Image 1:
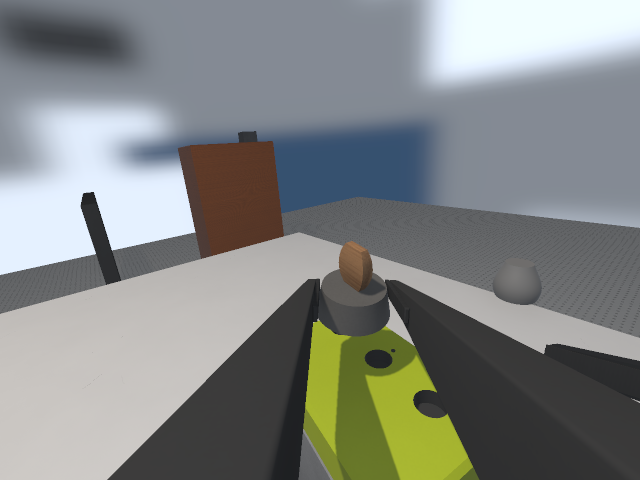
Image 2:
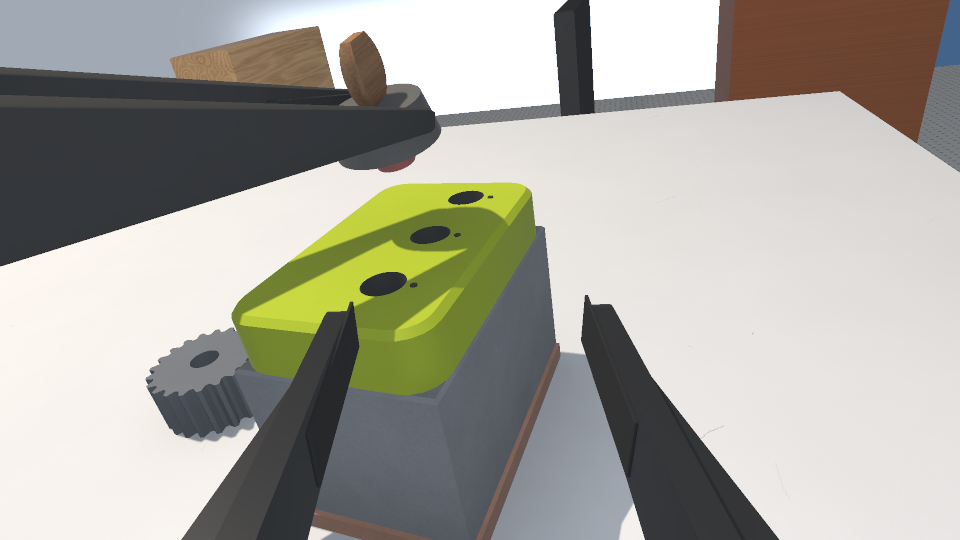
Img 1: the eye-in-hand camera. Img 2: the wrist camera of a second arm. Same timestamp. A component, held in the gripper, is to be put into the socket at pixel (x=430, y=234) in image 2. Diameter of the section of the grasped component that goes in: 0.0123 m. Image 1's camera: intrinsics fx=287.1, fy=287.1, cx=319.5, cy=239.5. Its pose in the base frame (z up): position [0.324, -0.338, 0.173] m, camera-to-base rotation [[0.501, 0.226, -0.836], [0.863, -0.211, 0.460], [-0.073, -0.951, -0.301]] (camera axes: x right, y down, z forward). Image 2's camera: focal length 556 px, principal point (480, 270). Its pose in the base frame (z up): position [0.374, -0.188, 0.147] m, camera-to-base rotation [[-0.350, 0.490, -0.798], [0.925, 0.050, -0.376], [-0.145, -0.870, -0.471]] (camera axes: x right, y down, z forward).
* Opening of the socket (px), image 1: (378, 358)
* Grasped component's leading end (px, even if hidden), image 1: (351, 320)
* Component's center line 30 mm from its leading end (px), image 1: (355, 262)
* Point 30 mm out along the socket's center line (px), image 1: (377, 300)
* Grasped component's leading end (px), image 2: (396, 162)
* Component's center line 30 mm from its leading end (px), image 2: (361, 64)
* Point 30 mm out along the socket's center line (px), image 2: (410, 137)
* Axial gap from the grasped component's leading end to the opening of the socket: 21 mm
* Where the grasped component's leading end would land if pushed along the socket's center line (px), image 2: (410, 225)
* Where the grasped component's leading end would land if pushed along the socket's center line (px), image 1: (353, 359)
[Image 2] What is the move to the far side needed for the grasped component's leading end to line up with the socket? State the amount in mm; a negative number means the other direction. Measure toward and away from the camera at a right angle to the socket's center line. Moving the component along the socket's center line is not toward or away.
-10
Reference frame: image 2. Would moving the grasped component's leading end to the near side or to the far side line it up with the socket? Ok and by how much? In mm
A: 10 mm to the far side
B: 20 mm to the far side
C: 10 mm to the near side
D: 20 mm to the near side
C
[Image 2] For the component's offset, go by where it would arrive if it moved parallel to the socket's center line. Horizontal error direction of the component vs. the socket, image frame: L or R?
L
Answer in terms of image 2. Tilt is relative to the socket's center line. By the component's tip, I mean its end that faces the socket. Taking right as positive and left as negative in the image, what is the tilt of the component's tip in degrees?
6.4°
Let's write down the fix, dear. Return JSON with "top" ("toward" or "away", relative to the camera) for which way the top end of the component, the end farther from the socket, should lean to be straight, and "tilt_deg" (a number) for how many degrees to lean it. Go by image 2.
{"top": "away", "tilt_deg": 8.2}
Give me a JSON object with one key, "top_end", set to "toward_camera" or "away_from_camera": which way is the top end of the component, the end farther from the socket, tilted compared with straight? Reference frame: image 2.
{"top_end": "toward_camera"}
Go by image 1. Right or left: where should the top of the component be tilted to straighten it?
left
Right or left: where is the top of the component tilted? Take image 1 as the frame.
right
